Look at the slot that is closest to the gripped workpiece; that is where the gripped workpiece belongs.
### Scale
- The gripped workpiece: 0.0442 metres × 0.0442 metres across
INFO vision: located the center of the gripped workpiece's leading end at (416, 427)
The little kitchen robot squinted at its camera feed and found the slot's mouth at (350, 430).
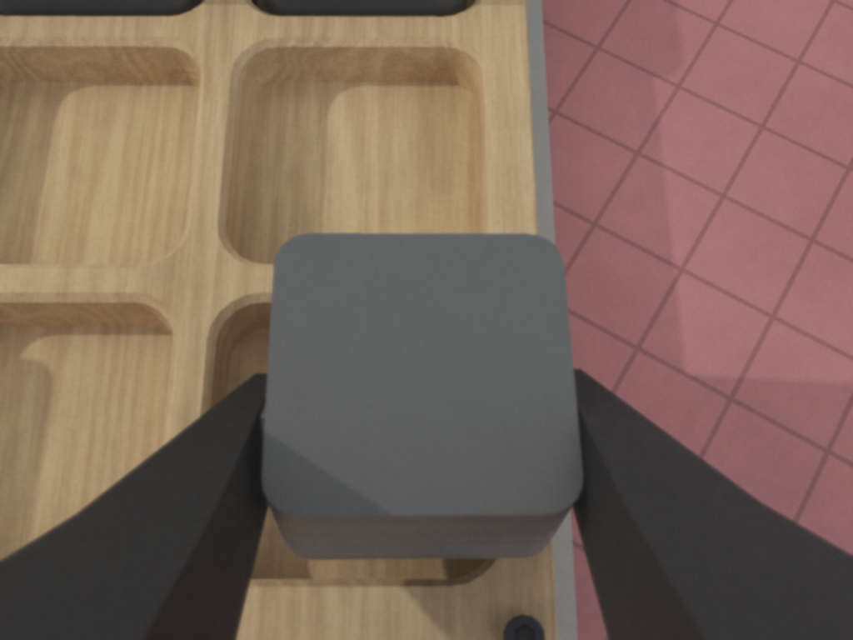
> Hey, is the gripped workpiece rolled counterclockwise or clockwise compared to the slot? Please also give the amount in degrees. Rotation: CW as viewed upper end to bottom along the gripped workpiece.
Counterclockwise, 0.9°
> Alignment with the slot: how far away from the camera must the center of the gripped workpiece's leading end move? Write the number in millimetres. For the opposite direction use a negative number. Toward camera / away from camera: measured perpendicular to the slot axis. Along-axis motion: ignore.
2.2
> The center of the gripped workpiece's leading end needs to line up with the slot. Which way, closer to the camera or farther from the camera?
Farther
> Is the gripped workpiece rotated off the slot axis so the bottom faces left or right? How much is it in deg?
Left, 2.3°
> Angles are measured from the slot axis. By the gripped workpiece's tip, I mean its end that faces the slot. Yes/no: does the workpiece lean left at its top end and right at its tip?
no
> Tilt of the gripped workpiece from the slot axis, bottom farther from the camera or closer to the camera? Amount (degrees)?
Closer, 3.0°
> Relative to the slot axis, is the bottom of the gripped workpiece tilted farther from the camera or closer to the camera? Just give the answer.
Closer
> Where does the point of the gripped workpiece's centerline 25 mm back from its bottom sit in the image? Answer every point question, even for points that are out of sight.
(421, 369)
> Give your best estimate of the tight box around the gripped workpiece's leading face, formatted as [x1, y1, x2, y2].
[279, 310, 556, 560]
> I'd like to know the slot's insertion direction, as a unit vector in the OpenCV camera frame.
[0.00, 0.38, 0.92]
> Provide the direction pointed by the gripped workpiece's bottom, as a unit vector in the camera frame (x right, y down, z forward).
[-0.03, 0.44, 0.90]
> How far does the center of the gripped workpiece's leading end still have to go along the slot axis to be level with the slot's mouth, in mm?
4.0 mm
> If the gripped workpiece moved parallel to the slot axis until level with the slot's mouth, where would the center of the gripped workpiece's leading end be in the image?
(416, 433)
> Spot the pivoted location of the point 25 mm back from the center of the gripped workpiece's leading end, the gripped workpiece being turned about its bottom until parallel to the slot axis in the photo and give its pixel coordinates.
(415, 378)
